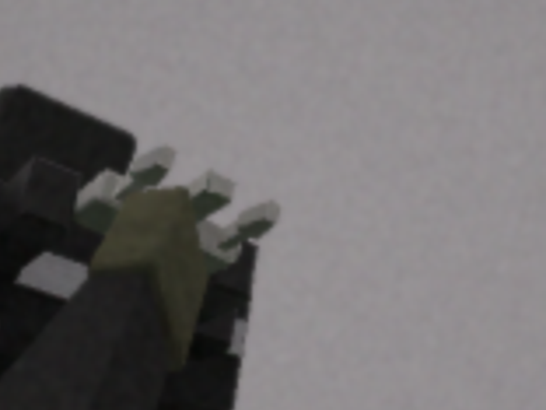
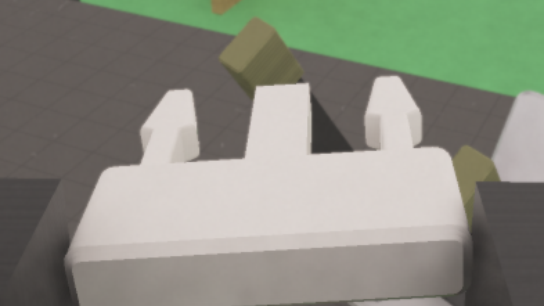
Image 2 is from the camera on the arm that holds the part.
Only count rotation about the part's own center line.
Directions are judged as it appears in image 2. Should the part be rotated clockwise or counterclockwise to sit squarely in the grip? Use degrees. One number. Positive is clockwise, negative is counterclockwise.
4.5
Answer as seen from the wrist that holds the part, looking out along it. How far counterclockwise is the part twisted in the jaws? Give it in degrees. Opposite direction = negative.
4.5
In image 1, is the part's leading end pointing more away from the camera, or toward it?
toward
